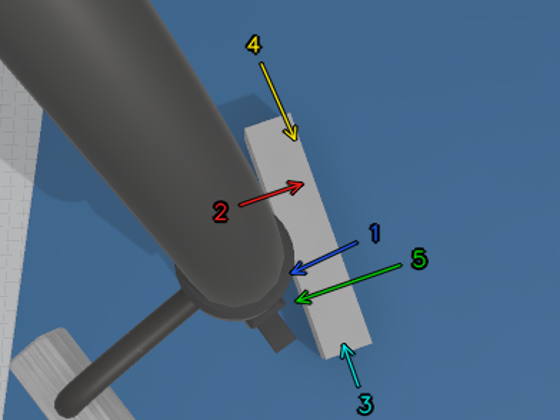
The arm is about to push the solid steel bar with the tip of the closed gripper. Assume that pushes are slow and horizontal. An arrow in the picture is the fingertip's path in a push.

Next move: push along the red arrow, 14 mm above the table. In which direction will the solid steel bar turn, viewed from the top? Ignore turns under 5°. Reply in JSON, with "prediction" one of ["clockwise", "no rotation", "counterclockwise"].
{"prediction": "clockwise"}
